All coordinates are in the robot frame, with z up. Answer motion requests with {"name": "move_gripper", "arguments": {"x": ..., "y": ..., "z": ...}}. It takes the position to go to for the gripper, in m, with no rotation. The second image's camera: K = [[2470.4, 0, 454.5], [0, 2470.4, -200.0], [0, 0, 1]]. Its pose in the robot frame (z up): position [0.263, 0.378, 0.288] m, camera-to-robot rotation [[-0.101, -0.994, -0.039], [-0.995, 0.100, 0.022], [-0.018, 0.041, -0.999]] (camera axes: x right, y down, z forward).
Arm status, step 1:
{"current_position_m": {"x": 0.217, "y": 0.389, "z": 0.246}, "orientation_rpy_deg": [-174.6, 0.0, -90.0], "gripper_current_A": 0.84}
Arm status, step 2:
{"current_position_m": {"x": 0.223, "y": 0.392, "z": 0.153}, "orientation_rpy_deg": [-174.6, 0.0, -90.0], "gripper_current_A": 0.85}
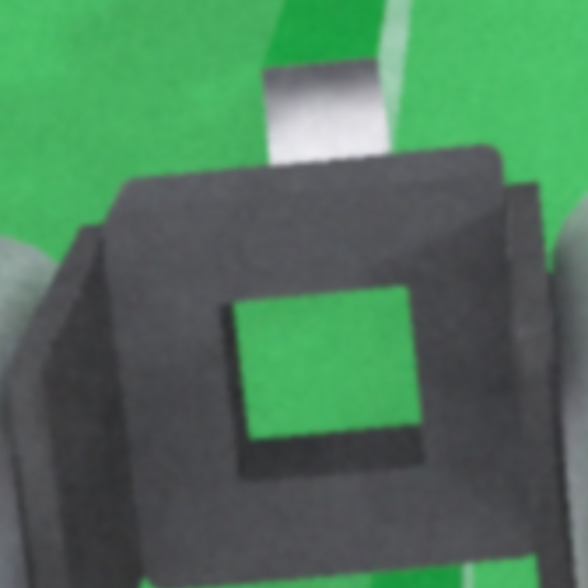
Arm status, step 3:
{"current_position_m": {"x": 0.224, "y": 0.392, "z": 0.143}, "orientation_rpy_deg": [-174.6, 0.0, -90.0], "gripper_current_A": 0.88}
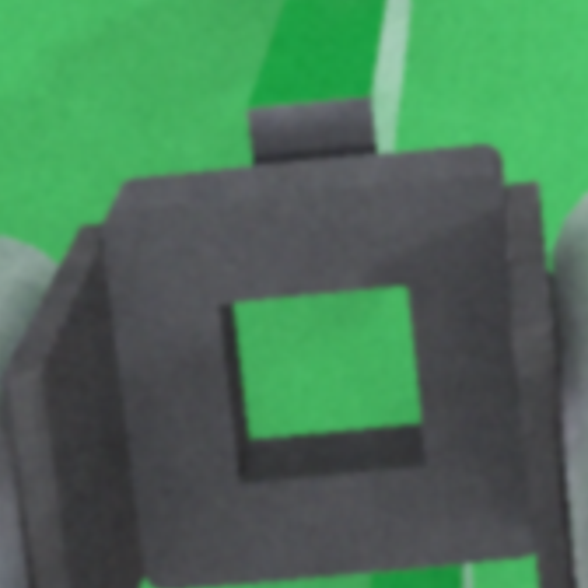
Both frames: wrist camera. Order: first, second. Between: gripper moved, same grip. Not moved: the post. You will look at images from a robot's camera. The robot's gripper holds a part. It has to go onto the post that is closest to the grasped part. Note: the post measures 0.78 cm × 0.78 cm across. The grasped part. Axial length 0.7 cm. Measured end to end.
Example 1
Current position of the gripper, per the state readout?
{"x": 0.224, "y": 0.392, "z": 0.143}
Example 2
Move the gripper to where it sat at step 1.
{"name": "move_gripper", "arguments": {"x": 0.217, "y": 0.389, "z": 0.246}}
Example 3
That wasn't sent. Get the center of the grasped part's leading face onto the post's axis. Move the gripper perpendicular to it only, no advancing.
{"name": "move_gripper", "arguments": {"x": 0.234, "y": 0.392, "z": 0.144}}
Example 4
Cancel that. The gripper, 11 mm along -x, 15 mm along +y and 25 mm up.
{"name": "move_gripper", "arguments": {"x": 0.213, "y": 0.407, "z": 0.168}}
